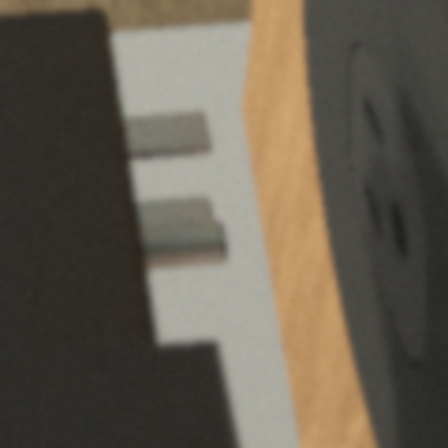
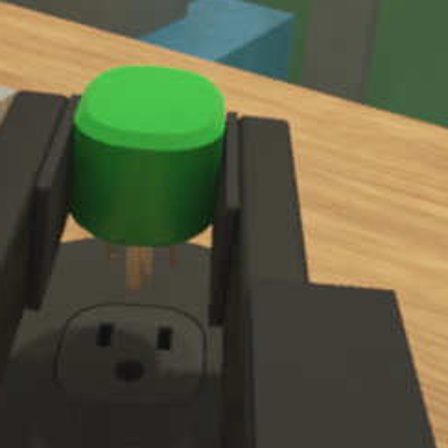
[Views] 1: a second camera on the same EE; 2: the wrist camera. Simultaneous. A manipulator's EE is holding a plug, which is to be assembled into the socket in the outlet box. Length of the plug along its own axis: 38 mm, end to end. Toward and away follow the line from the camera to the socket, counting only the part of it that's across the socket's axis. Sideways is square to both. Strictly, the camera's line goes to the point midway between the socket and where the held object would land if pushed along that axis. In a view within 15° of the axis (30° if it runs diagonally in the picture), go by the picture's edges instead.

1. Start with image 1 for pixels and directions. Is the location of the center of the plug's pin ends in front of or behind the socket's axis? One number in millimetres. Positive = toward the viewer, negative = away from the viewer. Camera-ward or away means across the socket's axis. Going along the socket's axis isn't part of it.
-0.3
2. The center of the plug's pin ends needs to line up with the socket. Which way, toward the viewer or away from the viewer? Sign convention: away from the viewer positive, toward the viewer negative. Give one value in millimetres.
-0.3
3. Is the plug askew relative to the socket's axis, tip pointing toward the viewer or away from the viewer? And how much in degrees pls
0°
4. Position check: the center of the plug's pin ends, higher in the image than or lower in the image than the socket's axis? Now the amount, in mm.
0.3 mm higher
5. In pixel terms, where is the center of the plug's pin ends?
[217, 204]
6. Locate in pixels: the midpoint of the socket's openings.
[384, 194]
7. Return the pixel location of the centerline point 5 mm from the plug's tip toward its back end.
[175, 208]
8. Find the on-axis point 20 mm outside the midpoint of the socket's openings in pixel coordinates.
[214, 207]
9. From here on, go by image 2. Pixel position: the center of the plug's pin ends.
[140, 269]
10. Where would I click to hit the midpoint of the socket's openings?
[132, 351]
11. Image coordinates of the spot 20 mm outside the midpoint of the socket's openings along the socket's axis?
[139, 268]
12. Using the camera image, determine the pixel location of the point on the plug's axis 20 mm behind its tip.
[147, 181]
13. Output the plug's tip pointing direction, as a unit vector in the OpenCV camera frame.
[-0.12, 0.94, 0.31]
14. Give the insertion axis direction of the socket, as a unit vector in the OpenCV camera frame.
[-0.13, 0.94, 0.30]
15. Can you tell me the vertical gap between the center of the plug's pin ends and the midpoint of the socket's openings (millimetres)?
19.6
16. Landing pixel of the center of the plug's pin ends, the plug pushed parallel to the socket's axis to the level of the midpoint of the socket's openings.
[132, 350]
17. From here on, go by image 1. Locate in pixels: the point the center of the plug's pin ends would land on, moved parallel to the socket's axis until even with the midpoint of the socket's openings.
[383, 192]
